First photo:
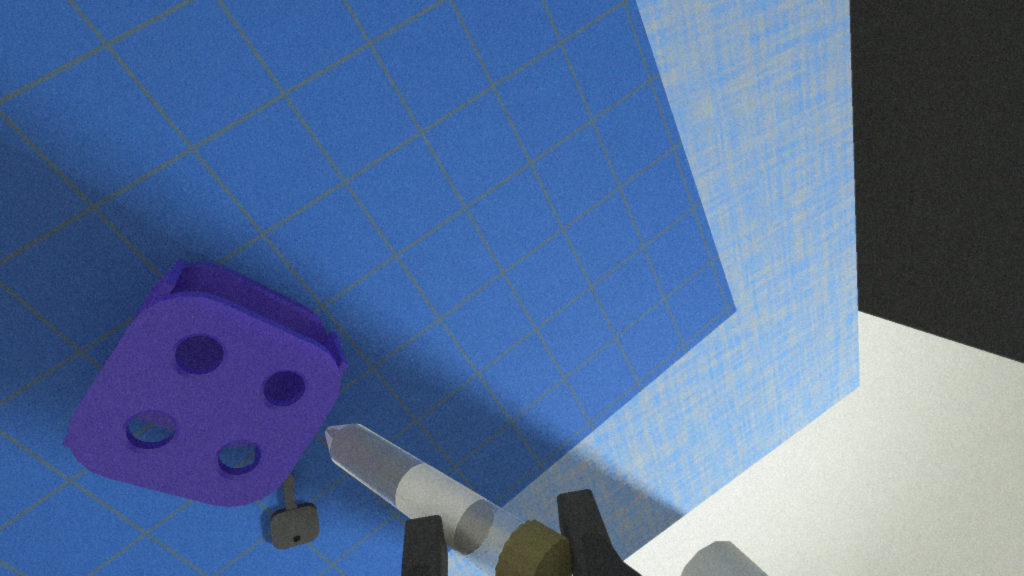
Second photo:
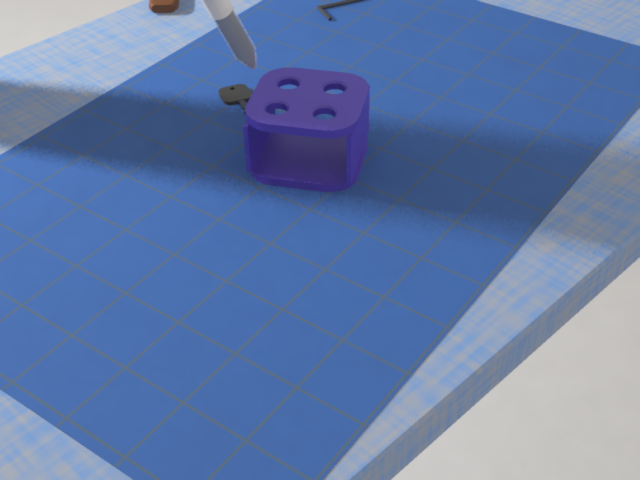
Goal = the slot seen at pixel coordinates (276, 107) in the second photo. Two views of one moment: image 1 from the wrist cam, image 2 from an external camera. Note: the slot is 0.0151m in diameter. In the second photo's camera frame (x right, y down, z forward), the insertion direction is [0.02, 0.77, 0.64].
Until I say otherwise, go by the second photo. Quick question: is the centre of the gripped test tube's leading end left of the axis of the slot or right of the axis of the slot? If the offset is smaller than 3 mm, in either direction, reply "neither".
Left
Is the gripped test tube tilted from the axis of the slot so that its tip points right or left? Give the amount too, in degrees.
21 deg right
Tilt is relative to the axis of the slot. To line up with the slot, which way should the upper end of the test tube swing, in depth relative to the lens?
Away from the lens
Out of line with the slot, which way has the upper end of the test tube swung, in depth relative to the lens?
Toward the lens
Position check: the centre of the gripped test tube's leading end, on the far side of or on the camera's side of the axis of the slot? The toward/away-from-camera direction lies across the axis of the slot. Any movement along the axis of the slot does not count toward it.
Camera's side
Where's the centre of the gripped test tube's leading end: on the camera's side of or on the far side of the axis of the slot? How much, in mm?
1.3 mm to the camera's side
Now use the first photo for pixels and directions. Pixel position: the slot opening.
(284, 390)
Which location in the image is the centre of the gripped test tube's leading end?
(329, 431)
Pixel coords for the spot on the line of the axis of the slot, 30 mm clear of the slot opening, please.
(289, 430)
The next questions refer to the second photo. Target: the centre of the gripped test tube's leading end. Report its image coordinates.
(254, 67)
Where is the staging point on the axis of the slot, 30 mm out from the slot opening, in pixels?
(274, 66)
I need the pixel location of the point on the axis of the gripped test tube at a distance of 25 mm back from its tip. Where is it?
(237, 39)
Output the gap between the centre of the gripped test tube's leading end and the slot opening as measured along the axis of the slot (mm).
30.9
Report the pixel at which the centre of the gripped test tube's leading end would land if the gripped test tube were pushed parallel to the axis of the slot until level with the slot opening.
(256, 109)
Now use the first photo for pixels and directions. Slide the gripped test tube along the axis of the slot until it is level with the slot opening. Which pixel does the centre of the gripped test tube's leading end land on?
(320, 390)
